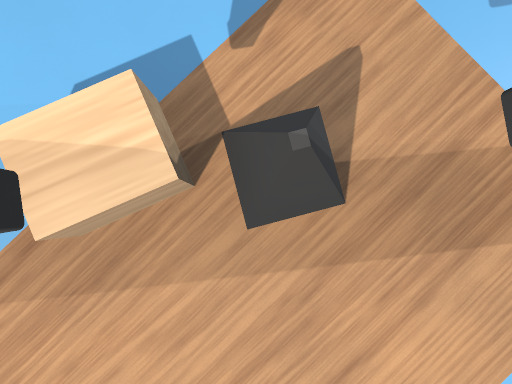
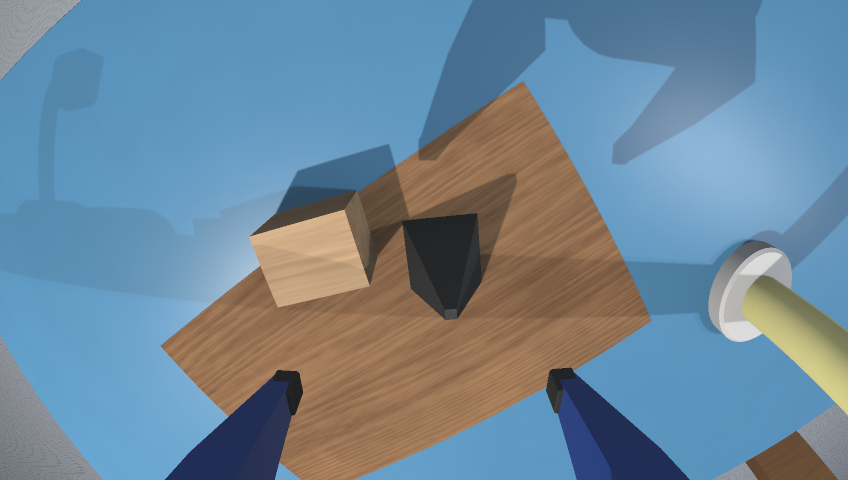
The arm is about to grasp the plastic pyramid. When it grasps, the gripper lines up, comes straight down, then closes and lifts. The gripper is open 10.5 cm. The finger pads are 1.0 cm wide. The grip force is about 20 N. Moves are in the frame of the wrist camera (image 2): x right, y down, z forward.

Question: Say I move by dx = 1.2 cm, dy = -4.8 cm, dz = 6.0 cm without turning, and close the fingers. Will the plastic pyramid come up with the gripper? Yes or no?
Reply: No

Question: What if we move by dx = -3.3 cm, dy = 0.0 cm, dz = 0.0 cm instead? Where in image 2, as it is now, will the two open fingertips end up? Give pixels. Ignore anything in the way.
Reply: (232, 376) and (471, 383)

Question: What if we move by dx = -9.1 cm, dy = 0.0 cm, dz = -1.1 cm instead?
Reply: (120, 369) and (328, 390)
